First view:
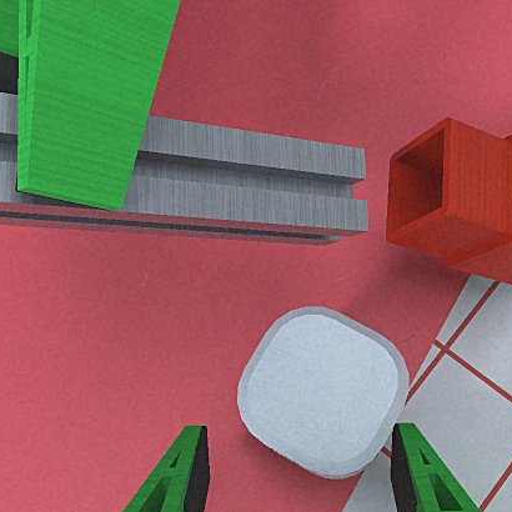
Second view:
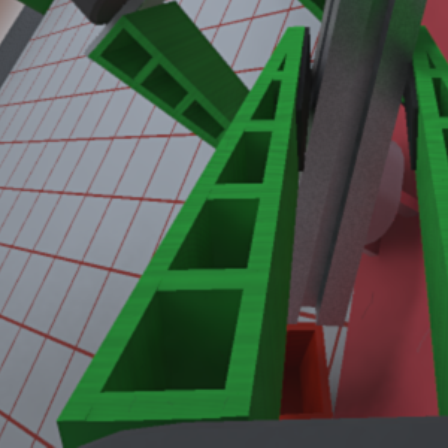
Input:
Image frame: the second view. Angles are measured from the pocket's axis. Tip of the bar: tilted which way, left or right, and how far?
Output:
7° to the right

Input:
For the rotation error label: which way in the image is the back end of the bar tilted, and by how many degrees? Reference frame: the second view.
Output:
Left, 7°

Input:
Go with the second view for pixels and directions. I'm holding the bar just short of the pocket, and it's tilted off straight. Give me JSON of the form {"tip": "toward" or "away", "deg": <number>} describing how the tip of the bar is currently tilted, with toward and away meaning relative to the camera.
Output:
{"tip": "toward", "deg": 10}

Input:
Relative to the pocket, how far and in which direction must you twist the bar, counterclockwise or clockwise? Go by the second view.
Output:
Twist it 6° counterclockwise.

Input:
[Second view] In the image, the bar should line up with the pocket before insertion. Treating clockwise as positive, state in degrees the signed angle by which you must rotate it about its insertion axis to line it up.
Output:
-6°

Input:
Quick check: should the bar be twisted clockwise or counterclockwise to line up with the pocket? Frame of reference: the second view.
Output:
counterclockwise

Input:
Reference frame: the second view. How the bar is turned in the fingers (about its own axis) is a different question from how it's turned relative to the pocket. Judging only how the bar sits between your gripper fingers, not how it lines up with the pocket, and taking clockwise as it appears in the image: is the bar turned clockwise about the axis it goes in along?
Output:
No

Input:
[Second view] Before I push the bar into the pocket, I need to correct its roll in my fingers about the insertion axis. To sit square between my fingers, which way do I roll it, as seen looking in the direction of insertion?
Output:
Clockwise

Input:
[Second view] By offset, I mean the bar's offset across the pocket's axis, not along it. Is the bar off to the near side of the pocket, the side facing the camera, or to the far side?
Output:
far
